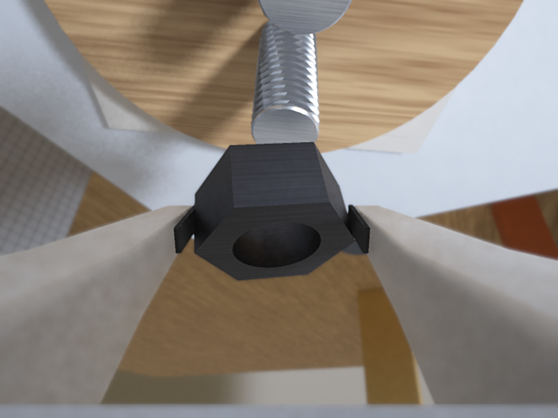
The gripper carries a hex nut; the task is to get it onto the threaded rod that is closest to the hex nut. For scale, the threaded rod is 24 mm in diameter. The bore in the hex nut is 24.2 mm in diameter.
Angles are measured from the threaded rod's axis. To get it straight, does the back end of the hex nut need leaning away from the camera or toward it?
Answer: Away from the camera
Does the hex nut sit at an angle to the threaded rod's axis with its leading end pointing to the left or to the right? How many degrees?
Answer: left, 9°
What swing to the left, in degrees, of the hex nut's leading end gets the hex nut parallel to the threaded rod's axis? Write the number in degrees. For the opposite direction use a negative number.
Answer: -9
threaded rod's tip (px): (284, 133)
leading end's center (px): (268, 189)
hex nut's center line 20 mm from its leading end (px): (276, 245)
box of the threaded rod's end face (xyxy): [253, 109, 317, 155]
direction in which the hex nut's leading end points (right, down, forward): [-0.13, -0.80, 0.58]
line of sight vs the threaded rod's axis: 45°
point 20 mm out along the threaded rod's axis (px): (283, 180)
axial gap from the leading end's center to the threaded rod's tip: 23.3 mm
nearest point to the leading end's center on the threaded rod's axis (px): (283, 189)
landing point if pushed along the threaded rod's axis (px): (272, 133)
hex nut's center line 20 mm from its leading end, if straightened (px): (265, 247)
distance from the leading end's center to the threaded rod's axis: 4.3 mm
